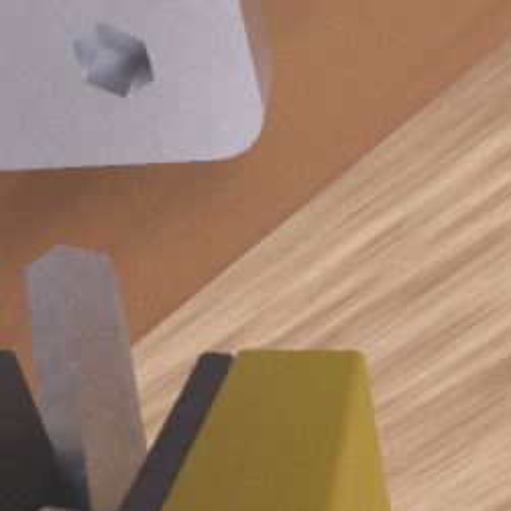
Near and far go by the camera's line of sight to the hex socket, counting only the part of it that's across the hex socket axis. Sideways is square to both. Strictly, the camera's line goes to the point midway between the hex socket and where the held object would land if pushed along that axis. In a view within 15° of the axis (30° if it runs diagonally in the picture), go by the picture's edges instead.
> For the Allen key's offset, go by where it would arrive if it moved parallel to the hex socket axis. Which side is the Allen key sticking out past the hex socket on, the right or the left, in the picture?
right
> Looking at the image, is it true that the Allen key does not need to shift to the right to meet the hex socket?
Yes
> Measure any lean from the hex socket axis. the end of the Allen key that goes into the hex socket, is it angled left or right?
left
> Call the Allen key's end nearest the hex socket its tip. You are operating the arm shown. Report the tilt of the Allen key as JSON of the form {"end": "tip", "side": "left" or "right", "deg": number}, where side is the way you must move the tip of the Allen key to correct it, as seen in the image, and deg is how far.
{"end": "tip", "side": "right", "deg": 15.4}
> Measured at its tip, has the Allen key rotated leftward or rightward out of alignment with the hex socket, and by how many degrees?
Leftward, 15.4°
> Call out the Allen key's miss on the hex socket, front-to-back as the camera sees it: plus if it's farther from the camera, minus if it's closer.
+2.7 mm
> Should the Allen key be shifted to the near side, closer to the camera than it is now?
Yes
